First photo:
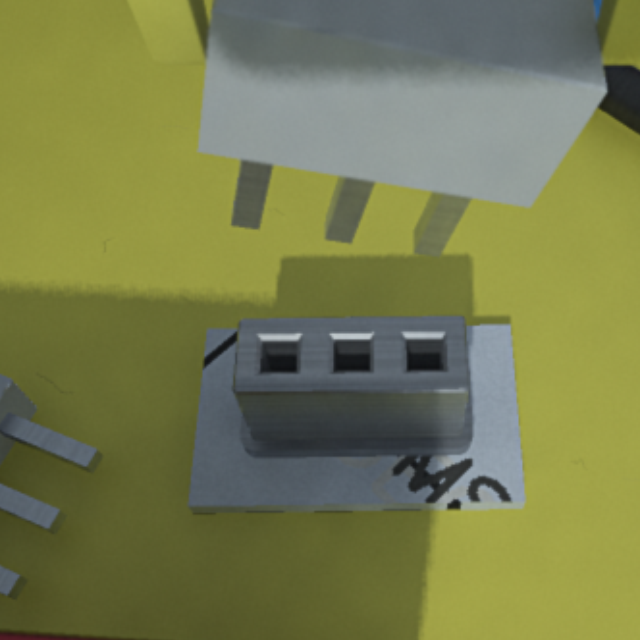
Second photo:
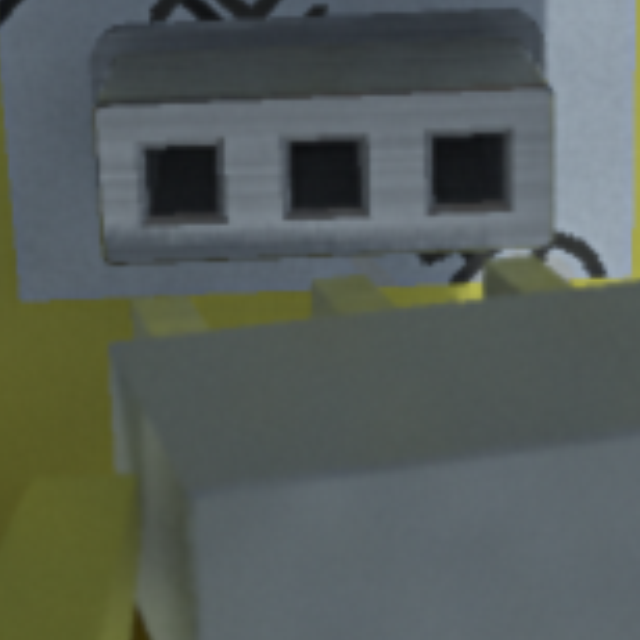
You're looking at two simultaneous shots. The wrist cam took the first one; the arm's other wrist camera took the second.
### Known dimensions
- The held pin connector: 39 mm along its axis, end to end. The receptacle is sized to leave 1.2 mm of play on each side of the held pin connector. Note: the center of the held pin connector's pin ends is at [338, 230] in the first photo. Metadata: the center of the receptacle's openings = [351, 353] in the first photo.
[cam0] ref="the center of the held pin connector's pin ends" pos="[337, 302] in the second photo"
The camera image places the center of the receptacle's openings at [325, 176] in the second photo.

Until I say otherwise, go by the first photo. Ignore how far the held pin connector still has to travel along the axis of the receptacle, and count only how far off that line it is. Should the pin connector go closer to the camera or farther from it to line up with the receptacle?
Closer
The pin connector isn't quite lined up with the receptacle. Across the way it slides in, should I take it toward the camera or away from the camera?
toward
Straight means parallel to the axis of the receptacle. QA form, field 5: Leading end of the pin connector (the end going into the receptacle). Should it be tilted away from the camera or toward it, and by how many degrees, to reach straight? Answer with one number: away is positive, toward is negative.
-2°
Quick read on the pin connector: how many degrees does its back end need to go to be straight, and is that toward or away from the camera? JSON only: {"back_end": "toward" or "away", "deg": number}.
{"back_end": "away", "deg": 2}
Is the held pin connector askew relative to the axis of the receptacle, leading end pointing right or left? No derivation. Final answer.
left
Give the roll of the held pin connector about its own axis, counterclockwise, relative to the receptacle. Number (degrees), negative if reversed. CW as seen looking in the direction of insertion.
-1
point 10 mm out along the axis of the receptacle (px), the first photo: [348, 323]
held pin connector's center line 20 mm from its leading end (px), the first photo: [373, 130]
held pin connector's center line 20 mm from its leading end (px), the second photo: [441, 416]
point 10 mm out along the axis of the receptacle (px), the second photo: [328, 211]
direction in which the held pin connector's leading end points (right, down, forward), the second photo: [-0.26, -0.28, 0.92]
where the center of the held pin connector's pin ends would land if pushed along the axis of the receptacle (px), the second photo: [325, 168]
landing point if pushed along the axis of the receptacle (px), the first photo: [351, 349]
